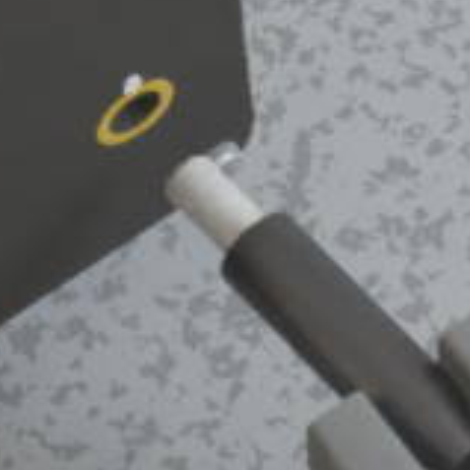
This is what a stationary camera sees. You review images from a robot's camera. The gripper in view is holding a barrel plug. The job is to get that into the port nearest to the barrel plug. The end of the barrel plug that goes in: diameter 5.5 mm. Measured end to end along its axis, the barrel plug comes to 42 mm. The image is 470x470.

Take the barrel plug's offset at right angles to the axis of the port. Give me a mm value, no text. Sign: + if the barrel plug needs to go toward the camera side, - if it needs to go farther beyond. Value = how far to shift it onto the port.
4.0
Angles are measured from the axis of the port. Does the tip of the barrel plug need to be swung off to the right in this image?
Yes.
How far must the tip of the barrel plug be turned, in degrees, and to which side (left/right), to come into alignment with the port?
5.2 degrees, right
